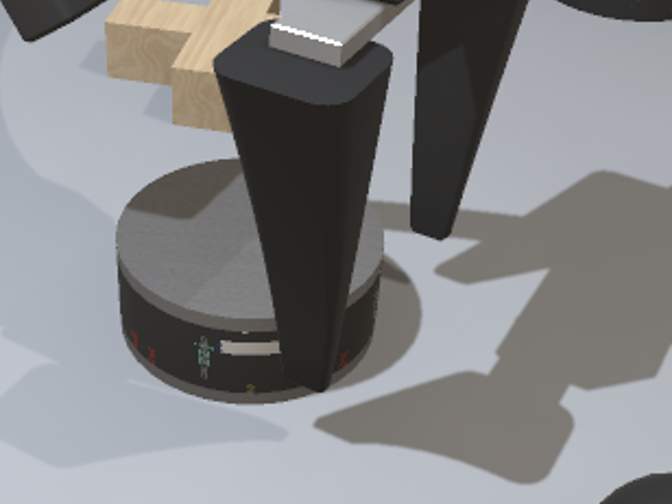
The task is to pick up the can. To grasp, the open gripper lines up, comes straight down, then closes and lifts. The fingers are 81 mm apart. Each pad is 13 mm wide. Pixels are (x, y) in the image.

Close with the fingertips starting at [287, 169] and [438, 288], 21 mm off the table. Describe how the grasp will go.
It slips out as the fingers close.
